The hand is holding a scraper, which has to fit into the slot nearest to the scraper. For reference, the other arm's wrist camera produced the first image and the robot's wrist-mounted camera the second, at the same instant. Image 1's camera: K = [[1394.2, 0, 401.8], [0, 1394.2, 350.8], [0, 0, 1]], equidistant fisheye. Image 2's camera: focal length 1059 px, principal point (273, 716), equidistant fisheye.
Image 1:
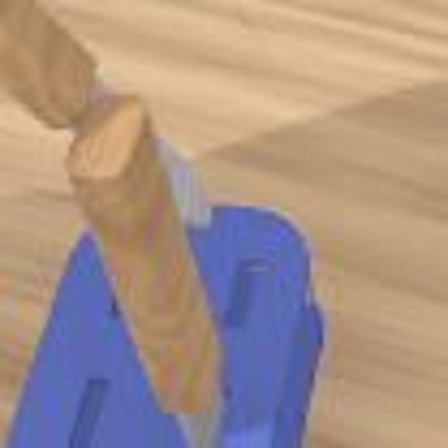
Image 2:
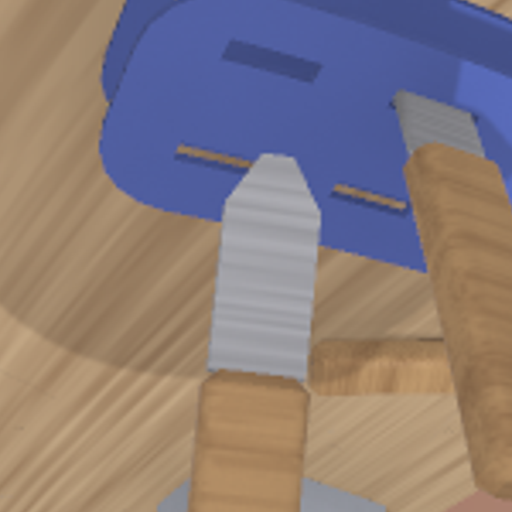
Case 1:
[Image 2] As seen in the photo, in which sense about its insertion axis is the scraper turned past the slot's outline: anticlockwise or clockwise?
anticlockwise

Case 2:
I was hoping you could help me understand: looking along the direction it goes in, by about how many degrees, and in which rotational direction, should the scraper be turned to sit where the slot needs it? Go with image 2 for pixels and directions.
12° clockwise

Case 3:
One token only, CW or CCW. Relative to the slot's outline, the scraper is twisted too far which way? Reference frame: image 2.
CCW

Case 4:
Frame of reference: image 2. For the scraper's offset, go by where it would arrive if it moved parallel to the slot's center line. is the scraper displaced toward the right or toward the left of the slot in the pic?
toward the left

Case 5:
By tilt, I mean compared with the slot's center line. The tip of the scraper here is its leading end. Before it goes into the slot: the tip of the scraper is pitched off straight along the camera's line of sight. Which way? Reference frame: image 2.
Toward the lens

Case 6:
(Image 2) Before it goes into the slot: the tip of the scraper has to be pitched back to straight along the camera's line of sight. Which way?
Away from the lens

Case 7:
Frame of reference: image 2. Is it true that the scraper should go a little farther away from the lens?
No

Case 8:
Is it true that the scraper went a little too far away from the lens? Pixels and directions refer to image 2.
Yes

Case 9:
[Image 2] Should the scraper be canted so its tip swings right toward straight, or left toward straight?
Left
